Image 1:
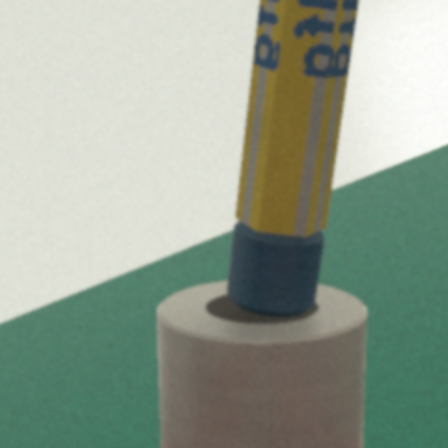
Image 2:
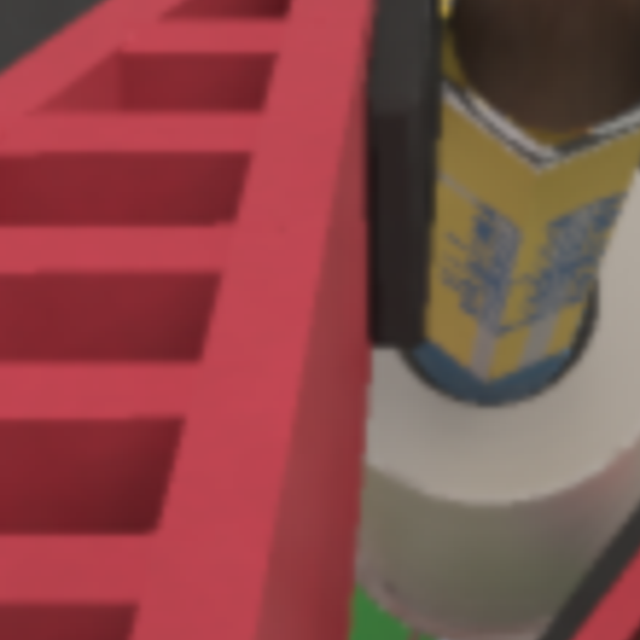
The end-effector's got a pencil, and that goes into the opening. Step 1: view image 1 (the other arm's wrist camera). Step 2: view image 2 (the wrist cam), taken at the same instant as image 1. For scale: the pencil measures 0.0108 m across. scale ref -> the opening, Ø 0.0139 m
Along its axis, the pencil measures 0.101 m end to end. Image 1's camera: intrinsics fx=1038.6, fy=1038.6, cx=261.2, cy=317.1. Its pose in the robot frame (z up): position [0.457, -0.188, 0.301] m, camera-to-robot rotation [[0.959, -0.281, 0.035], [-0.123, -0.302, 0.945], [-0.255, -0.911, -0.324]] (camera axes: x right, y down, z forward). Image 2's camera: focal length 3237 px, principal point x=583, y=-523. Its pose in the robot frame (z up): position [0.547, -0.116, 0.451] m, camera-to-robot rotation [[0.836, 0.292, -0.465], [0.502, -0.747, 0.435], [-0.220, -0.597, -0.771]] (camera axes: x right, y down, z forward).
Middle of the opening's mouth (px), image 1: x=261, y=306
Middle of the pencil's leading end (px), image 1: x=270, y=303
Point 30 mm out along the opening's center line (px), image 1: x=262, y=52
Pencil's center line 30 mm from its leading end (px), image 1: x=303, y=50
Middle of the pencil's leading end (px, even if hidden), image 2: x=491, y=318
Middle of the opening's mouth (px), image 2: x=491, y=297
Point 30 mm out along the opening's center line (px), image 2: x=480, y=145
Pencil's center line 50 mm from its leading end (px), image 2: x=528, y=156
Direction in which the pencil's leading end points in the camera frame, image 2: [-0.06, 0.40, 0.92]
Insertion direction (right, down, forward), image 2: [0.00, 0.50, 0.87]
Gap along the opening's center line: 0.7 mm
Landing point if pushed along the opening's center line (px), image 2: x=491, y=321
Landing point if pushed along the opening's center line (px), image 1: x=270, y=309
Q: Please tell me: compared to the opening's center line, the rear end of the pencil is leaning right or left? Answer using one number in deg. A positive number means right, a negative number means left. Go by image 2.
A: 3
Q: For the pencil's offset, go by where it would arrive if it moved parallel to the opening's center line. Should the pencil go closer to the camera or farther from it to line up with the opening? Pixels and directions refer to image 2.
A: Farther
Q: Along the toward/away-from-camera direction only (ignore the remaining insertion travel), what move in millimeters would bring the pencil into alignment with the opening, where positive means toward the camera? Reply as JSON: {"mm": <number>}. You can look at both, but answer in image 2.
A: {"mm": -1.6}
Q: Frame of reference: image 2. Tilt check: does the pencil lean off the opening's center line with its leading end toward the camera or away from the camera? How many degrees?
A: Away, 7 degrees
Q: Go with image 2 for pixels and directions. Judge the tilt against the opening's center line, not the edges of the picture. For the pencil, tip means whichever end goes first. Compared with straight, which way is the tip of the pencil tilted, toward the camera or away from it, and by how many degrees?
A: Away from the camera, 7°
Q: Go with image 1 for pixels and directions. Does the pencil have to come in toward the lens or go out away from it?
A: out
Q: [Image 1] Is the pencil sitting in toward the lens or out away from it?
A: in
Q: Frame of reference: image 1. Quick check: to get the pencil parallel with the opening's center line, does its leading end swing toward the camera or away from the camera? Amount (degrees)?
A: Toward, 3 degrees
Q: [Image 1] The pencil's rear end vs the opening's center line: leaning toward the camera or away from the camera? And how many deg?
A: Toward, 3 degrees
